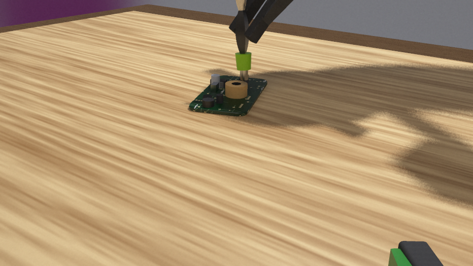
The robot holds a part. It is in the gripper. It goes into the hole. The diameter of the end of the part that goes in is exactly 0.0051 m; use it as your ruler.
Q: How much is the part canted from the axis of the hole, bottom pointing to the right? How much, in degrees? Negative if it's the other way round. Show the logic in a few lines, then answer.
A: Bottom at [244, 79]
30 mm back along its center line: [242, 30]
If it were straight, that would be at [245, 31]
The difference has a component of 3.4 px to the left
At about 1.67 px/mm, that's 3.4 / 1.67 = 2.0 mm
Its top leans asin(2.0 / 30) = 4° that way, so its bottom points to the right
So: 4

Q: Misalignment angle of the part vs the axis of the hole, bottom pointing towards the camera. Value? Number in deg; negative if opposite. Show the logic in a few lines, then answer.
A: If it were straight, the part would be seen about 73° from end-on
It's seen about 77° from end-on
Its top leans 77 - 73 = 4° further from the camera, so its bottom points nearer to the camera
So: 4

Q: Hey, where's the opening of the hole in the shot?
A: [236, 83]

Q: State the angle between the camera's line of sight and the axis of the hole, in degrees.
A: 72°

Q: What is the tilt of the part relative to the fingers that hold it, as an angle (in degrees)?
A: 40°

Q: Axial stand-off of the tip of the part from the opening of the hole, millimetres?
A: 3.1 mm

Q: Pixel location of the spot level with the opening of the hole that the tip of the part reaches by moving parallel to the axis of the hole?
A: [244, 84]

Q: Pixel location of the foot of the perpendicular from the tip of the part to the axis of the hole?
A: [236, 78]
